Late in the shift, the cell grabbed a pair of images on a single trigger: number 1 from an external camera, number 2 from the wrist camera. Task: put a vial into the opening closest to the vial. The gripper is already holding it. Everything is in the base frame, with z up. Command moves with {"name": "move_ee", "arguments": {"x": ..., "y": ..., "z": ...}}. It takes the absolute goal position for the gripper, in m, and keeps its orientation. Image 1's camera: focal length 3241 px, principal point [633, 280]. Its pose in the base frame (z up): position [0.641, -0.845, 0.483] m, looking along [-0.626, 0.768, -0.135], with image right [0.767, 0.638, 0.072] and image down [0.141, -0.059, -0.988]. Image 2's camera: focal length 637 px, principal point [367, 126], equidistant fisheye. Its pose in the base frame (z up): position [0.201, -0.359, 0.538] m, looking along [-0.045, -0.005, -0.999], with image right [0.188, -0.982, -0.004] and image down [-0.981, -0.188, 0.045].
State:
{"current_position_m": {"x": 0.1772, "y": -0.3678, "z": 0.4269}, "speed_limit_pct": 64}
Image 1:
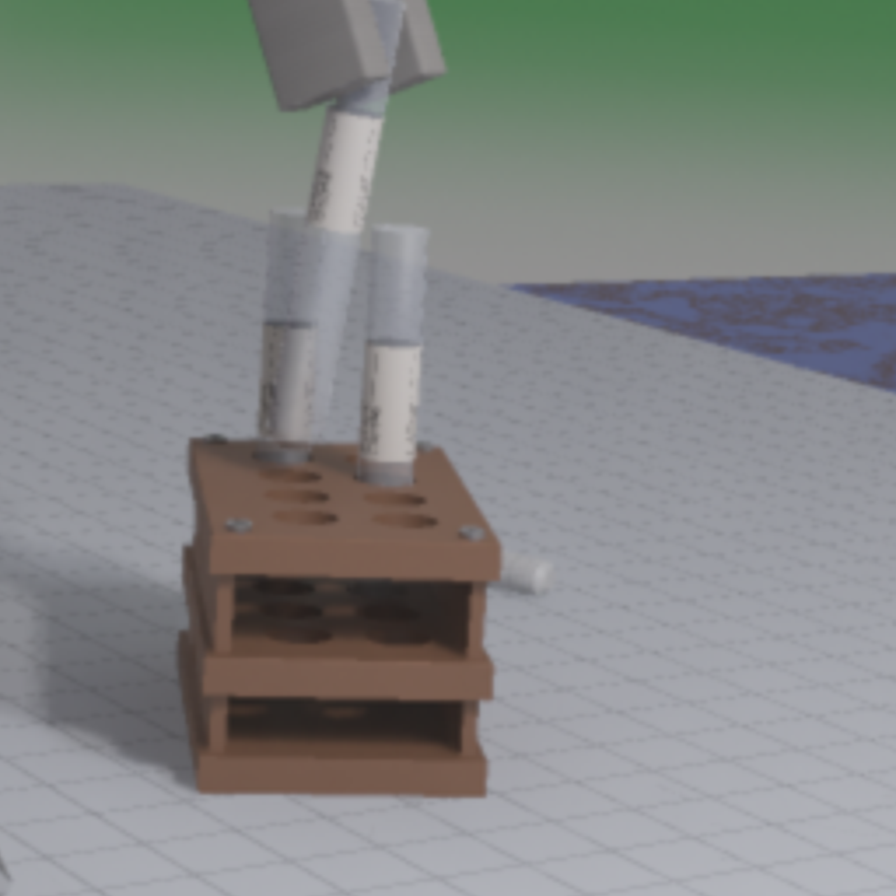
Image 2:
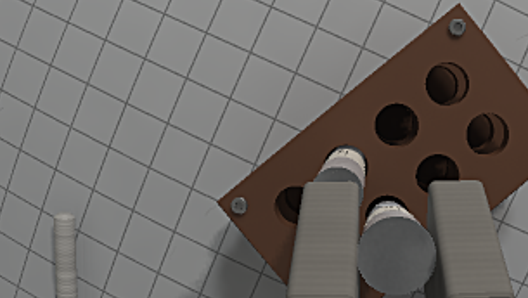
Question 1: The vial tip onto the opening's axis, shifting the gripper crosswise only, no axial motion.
{"name": "move_ee", "arguments": {"x": 0.1771, "y": -0.3677, "z": 0.4269}}
